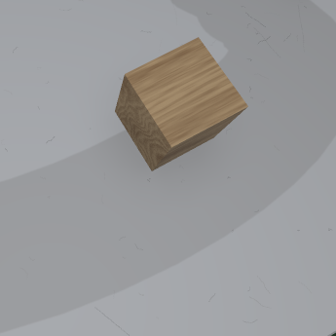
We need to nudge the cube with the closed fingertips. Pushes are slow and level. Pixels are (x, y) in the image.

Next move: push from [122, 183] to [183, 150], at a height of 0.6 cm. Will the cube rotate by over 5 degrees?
Yes
